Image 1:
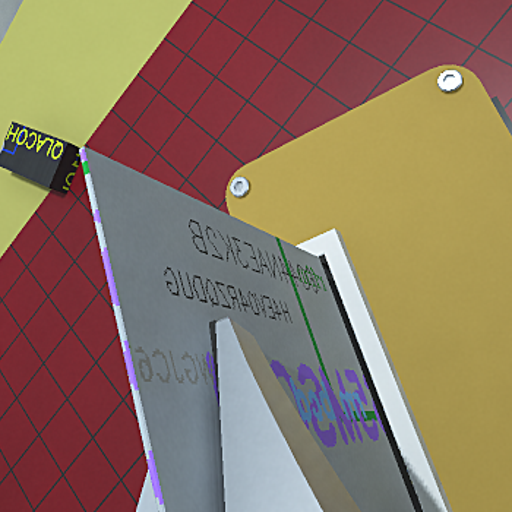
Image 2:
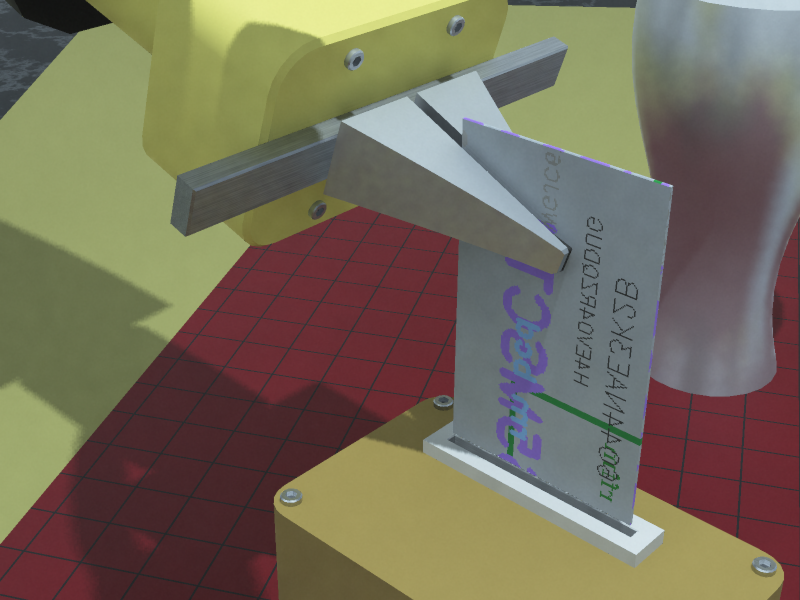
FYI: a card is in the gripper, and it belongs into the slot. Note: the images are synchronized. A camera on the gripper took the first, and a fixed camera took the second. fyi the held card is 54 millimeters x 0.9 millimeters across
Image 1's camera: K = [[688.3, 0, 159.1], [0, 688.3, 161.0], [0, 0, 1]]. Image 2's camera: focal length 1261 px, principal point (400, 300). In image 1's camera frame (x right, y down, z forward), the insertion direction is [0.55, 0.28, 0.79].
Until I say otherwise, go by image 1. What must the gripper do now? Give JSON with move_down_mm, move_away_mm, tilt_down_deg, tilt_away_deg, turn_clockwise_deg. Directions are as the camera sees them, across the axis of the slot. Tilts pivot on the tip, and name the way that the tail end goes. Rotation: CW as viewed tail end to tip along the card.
{"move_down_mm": 0.1, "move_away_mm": 0.2, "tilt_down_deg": 0, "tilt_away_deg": 0, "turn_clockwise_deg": 0}
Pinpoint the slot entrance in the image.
(363, 375)
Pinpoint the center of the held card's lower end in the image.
(361, 375)
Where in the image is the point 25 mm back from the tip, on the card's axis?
(319, 370)
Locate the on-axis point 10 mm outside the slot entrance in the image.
(348, 374)
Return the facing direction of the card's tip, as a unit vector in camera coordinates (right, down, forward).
[0.54, 0.28, 0.79]
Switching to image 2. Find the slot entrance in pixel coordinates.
(537, 482)
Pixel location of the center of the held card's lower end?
(537, 476)
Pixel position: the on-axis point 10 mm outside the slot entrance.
(540, 449)
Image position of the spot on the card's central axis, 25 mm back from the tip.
(544, 391)
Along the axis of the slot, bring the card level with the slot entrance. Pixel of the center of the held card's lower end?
(537, 483)
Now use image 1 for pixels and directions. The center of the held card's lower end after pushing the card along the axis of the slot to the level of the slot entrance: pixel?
(364, 375)
